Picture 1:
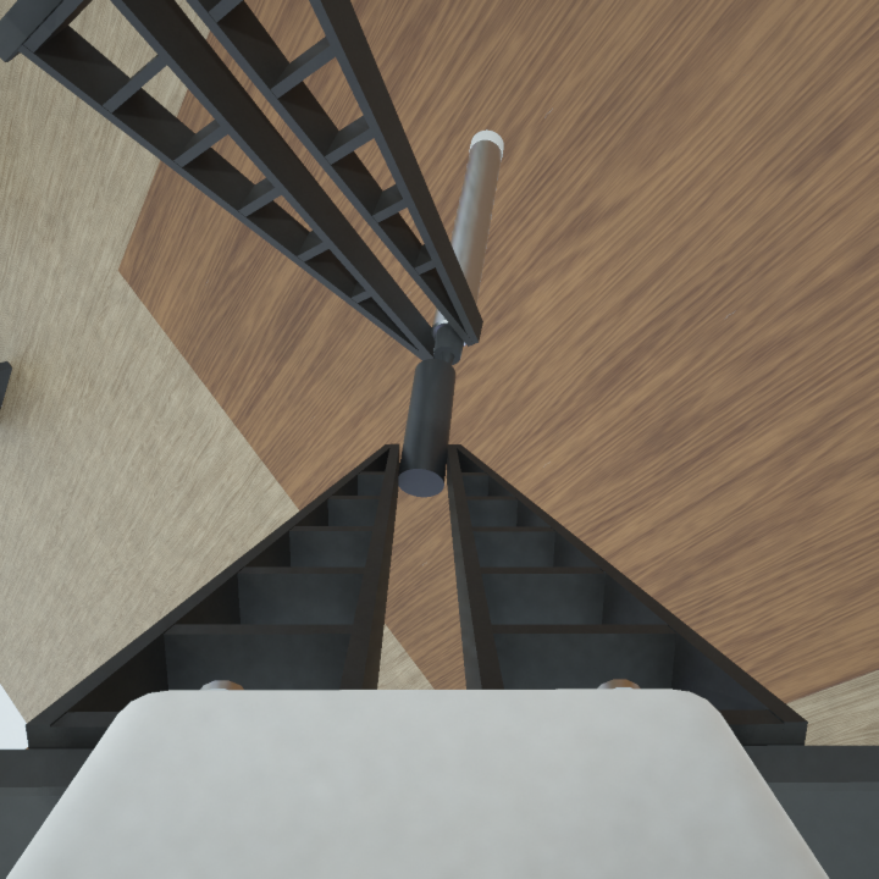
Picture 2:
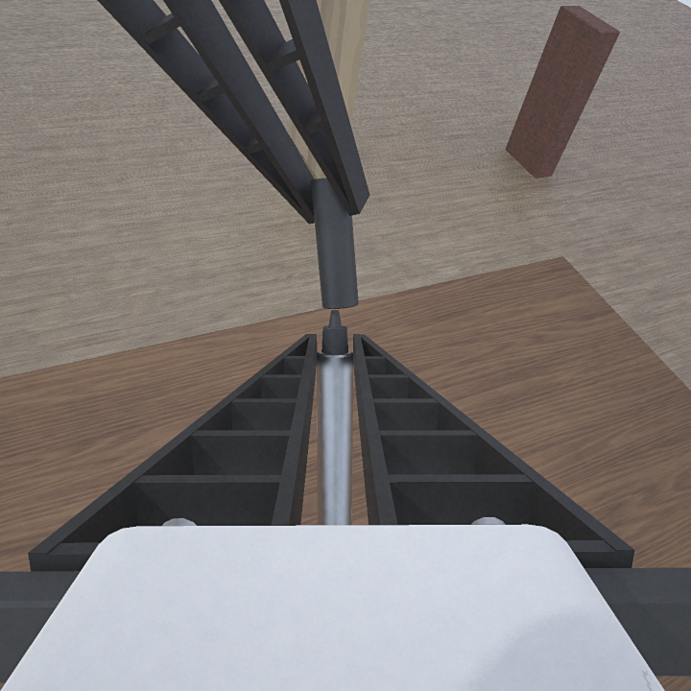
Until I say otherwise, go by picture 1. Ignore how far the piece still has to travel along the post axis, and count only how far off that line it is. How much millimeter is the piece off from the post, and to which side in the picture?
2 mm to the left

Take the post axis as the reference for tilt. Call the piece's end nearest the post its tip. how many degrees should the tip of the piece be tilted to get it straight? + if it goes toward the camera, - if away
+4°

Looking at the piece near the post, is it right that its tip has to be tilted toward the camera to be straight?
Yes

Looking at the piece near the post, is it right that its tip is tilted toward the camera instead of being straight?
No

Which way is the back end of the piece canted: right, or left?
It's canted right.
